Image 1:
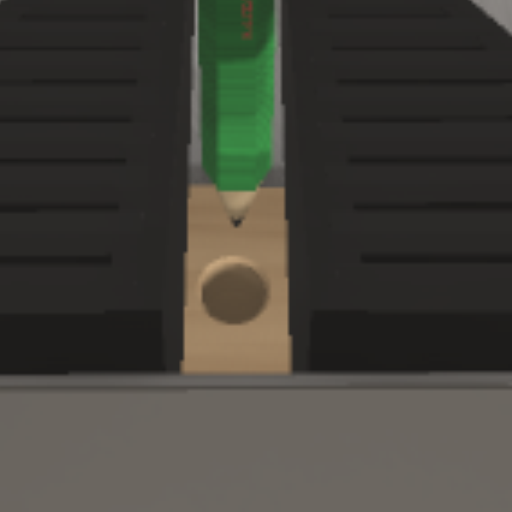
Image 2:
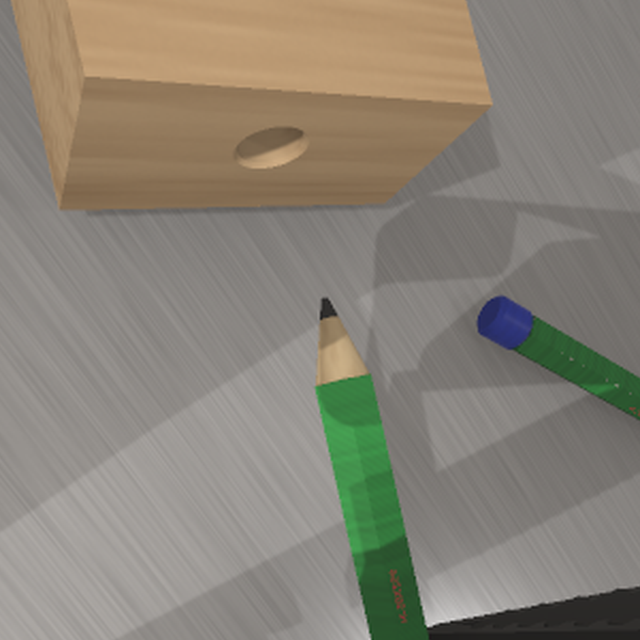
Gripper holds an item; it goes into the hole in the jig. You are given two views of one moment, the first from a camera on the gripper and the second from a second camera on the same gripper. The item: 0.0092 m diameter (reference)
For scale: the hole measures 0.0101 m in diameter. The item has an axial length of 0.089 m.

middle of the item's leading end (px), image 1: (236, 224)

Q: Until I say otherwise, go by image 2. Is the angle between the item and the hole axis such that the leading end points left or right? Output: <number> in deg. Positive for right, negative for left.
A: 1.3
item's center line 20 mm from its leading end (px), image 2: (355, 437)
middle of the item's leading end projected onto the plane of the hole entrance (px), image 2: (283, 131)

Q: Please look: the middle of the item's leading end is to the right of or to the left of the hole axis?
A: right

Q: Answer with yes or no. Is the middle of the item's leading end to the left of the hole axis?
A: no
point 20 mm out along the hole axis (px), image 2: (303, 278)
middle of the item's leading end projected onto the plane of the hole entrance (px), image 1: (232, 317)
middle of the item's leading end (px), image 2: (324, 298)
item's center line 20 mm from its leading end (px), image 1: (236, 124)
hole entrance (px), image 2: (271, 148)
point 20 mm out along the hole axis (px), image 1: (236, 215)

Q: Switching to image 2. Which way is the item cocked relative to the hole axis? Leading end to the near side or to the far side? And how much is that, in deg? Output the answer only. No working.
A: 4.9° to the near side

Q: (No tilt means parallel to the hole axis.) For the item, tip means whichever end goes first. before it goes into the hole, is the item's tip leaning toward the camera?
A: yes

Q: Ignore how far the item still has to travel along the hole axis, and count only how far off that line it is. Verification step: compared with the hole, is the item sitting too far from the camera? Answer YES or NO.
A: NO

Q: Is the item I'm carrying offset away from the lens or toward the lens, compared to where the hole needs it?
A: It's offset toward the lens.
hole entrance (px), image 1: (233, 289)
